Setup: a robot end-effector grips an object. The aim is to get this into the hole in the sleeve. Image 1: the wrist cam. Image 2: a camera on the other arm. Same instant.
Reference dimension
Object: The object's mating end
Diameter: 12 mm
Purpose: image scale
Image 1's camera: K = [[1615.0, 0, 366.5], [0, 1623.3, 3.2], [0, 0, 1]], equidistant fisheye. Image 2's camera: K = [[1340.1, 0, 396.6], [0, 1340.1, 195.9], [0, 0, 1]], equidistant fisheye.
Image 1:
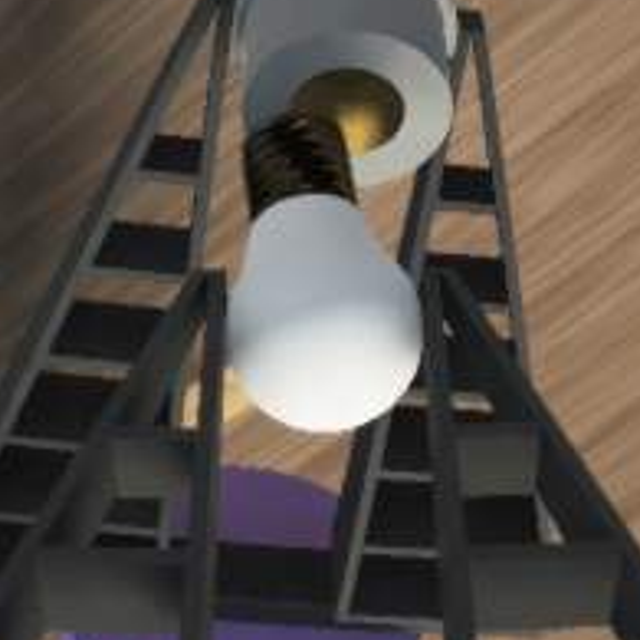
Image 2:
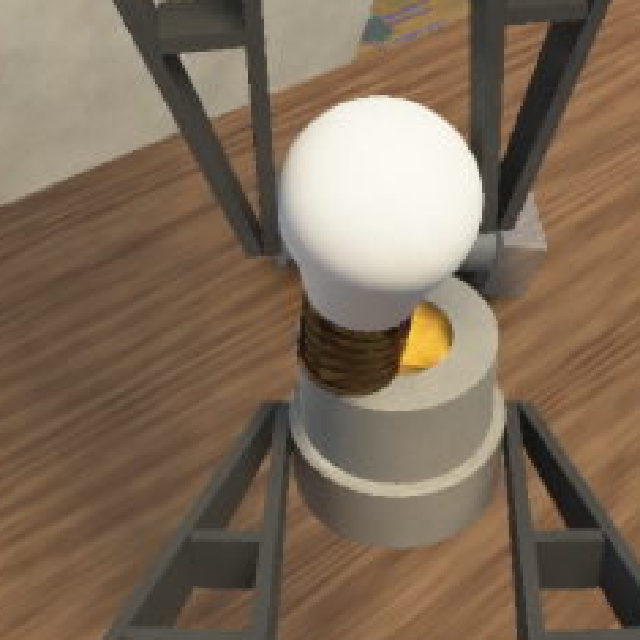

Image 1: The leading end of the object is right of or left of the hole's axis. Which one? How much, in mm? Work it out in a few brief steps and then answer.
Leading end at (292, 144), hole at (347, 112)
Gap along the axis ≈ 1.1 mm
Pushed straight in, it lands at (293, 137)
Its miss has a component of 54.1 px left
Scale that way ≈ 9.07 px/mm
Offset = 54.1 / 9.07 = 6.0 mm
Answer: Left, 6.0 mm
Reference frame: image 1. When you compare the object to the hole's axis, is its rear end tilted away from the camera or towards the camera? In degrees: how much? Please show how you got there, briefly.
If it were straight, the object would be seen about 44° from end-on
It's seen about 50° from end-on
Its rear end leans 50 - 44 = 6° away from the camera, so its leading end points towards the camera
Answer: Away, 6°
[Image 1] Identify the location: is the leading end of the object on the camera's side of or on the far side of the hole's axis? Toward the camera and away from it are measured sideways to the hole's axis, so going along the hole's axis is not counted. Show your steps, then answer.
Image 1: leading end at (292, 144), hole at (347, 112)
Image 2: leading end at (348, 356), hole at (397, 333)
Let g be the gap along the axis, d the offset away from image 1's camera, and s the offset to the right in image 1
s ≈ -6.0 mm
In image 1 it looks 3.4 mm out along the axis: 0.68 g + 0.74 d + 0.02 s = 3.4
In image 2 it looks -2.5 mm out along the axis: 0.69 g - 0.72 d + 0.11 s = -2.5
Solving: g = 1.2 mm, d = 3.7 mm
Answer: Far side
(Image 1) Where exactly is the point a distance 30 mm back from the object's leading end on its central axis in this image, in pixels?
(331, 373)
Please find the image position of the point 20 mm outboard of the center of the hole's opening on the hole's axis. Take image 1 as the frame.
(350, 247)
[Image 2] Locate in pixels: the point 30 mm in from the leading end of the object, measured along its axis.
(386, 163)
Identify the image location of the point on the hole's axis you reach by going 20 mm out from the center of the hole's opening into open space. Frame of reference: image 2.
(397, 200)
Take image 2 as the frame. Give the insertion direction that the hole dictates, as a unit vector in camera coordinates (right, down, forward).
[0.00, 0.76, 0.65]
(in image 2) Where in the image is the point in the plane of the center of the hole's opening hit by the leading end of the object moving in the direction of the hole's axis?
(349, 363)
